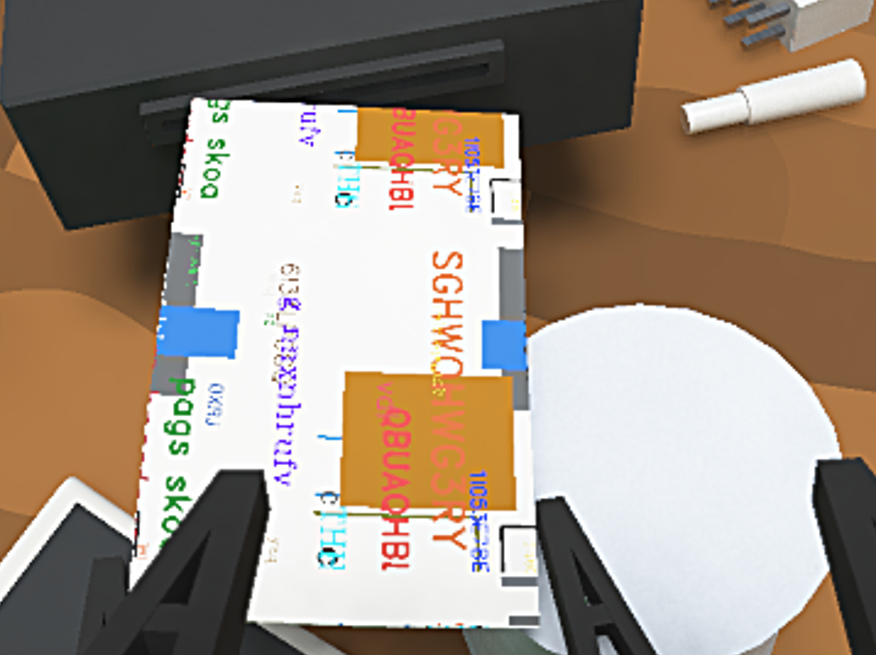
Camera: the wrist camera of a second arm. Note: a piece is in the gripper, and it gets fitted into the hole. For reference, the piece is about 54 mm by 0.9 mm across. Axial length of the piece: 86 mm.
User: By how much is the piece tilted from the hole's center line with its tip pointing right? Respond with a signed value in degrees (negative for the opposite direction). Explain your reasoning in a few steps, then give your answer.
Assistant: Tip at (354, 107)
50 mm back along its center line: (340, 381)
If it were straight, that would be at (406, 374)
The difference has a component of 66.6 px left
At about 7.0 px/mm, that's 66.6 / 7.0 = 9.5 mm
Its rear end leans asin(9.5 / 50) = 11° that way, so its tip points right
=> 11

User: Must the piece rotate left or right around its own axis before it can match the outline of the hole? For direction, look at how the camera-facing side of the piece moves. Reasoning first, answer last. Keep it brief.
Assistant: Across its tip, its midline runs from (201, 100) to (508, 115)
Matched to the hole, that would run from (204, 112) to (509, 103)
So it's rolled about 7° right
=> left

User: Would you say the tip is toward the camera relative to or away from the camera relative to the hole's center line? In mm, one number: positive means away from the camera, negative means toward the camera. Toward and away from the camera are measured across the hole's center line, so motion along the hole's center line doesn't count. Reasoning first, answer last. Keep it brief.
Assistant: Tip at (354, 107), hole at (325, 98)
Gap along the axis ≈ 5.2 mm
Pushed straight in, it lands at (350, 84)
Its miss has a component of 9.4 px toward the camera
Scale that way ≈ 3.86 px/mm
Offset = 9.4 / 3.86 = 2.4 mm
=> -2.4

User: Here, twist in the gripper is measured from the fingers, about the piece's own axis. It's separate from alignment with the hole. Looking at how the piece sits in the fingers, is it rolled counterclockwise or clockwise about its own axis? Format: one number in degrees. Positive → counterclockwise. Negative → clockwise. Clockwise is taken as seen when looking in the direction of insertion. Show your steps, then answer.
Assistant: Across its tip, its midline runs from (201, 100) to (508, 115)
Square in the fingers, that would run from (201, 100) to (508, 115)
So it's rolled about 0°
=> 0
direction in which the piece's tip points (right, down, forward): [-0.05, -0.79, 0.61]
